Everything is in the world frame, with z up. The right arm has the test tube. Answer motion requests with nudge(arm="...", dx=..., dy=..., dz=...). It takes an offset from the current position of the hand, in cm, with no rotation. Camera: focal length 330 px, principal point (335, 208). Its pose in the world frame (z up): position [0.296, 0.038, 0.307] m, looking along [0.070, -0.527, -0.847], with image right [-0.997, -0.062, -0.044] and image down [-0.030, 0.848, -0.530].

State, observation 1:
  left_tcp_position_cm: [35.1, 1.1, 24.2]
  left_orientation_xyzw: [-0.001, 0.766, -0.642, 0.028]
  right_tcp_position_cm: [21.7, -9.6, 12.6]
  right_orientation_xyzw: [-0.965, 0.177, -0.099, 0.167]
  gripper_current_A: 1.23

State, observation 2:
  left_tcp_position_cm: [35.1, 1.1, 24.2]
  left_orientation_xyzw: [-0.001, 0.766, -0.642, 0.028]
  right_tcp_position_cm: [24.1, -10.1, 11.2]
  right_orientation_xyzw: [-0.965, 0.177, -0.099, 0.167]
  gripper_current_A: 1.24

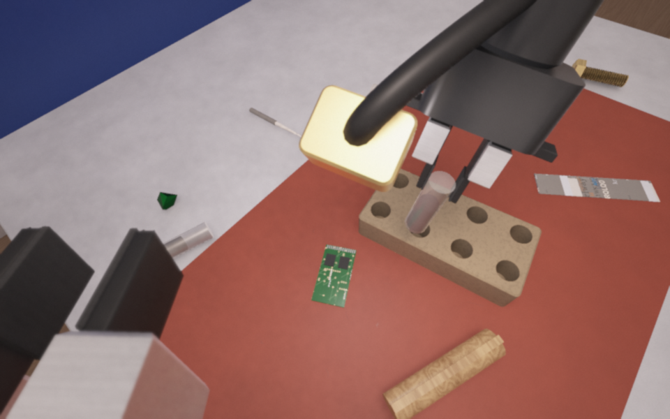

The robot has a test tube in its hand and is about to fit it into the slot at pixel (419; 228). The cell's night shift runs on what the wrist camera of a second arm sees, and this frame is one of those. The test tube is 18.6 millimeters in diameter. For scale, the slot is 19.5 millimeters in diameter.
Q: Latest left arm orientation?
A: [-0.001, 0.766, -0.642, 0.028]
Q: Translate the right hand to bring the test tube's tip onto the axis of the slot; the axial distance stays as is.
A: nudge(arm="right", dx=-0.9, dy=-1.2, dz=0.0)
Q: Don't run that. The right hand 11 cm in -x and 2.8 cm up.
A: nudge(arm="right", dx=-11.0, dy=0.0, dz=2.8)
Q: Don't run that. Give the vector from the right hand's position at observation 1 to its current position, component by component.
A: [2.4, -0.5, -1.4]
